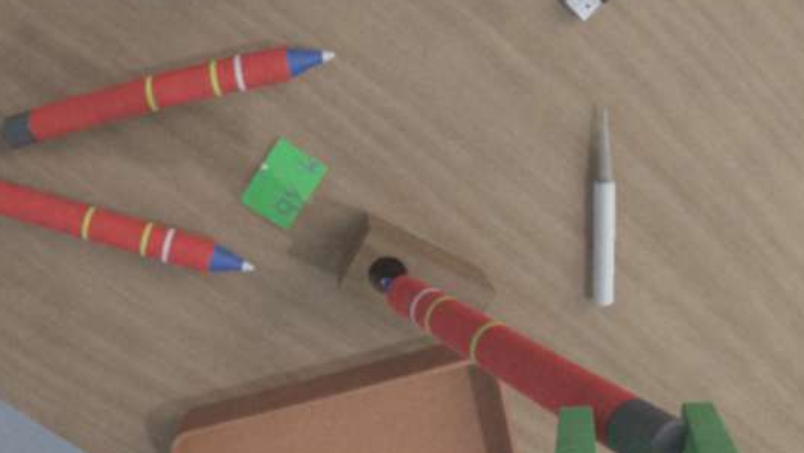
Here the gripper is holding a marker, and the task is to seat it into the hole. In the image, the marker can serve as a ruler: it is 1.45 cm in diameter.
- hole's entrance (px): [387, 276]
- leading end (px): [382, 280]
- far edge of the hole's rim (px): [391, 294]
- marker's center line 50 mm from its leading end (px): [447, 319]
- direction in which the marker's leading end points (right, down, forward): [-0.52, -0.25, 0.81]
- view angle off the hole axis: 20°
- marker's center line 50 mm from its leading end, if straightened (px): [394, 333]
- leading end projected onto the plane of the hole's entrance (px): [382, 278]
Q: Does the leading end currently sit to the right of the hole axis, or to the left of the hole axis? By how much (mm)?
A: left, 2.1 mm
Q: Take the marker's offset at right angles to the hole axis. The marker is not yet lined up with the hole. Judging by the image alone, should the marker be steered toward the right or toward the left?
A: Toward the right
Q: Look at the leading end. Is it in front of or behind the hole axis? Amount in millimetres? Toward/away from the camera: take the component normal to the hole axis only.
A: behind, 0.5 mm
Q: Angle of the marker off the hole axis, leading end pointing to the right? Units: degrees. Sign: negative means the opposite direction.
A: -21
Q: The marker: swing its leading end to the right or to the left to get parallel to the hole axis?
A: right
